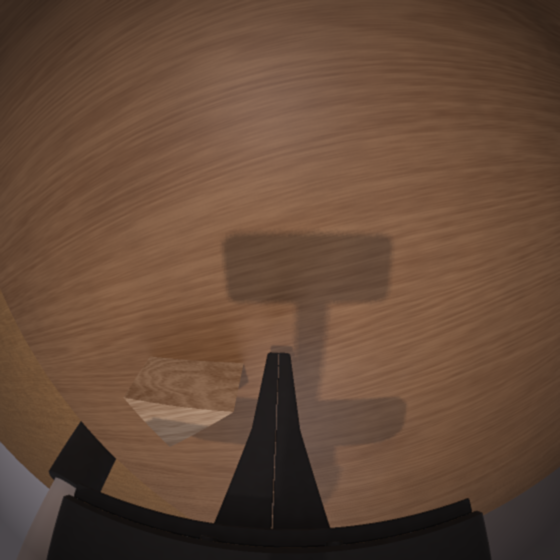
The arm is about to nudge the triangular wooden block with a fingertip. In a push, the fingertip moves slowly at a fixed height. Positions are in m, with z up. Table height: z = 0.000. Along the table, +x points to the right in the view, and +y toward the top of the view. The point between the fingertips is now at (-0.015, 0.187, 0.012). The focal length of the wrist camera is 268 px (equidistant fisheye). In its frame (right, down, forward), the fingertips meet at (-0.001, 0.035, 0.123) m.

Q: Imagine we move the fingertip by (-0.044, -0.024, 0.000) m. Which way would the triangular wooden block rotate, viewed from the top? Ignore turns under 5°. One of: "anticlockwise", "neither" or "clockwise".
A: clockwise

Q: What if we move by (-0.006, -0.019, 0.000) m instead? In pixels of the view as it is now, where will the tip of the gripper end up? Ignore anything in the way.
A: (267, 383)
